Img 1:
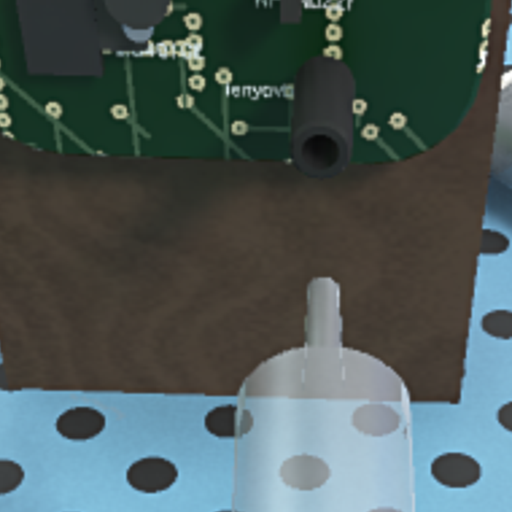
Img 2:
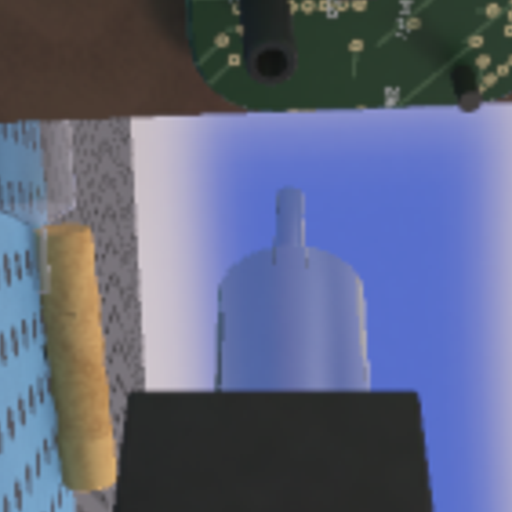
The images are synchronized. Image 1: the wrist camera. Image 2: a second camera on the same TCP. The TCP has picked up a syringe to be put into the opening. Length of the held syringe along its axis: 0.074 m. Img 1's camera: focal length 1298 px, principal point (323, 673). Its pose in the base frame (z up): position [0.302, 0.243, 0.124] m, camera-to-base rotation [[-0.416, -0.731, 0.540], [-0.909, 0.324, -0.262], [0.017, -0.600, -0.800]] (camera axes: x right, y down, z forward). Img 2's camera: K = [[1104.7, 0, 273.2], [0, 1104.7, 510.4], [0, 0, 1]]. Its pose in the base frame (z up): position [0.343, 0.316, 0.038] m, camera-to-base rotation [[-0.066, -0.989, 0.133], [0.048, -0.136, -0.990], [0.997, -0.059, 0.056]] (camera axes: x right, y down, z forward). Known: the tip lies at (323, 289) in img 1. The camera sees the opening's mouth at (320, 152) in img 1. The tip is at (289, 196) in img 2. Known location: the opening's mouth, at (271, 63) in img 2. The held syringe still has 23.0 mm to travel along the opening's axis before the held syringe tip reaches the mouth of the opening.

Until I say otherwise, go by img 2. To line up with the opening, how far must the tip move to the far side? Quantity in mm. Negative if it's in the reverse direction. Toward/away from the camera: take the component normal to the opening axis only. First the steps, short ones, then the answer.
Img 2: tip at (289, 196), opening at (271, 63)
Img 1: tip at (323, 289), opening at (320, 152)
Let g be the gap along the axis, d the offset away from img 2's camera, and s the offset to the right in img 2
s ≈ 0.0 mm
In img 2 it looks 13.7 mm out along the axis: 0.56 g + 0.83 d = 13.7
In img 1 it looks 1.0 mm across the axis (right is positive): 0.99 d - 0.17 s = 1.0
Solving: g = 23.0 mm, d = 1.0 mm
Final answer: -1.0
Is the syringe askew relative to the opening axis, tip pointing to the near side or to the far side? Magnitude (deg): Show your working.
If it were straight, the syringe would be seen about 40° from end-on
It's seen about 42° from end-on
Its back end leans 42 - 40 = 2° to the far side, so its tip points to the near side
Final answer: Near side, 2 degrees
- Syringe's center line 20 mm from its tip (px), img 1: (323, 452)
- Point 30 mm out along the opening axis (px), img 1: (310, 339)
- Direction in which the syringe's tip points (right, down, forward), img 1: [0.00, -0.85, 0.53]
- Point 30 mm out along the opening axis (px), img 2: (294, 233)
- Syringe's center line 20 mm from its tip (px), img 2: (291, 334)
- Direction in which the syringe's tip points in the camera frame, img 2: [0.00, -0.85, 0.53]
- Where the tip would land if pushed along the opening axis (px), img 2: (272, 70)
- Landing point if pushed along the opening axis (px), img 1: (329, 151)
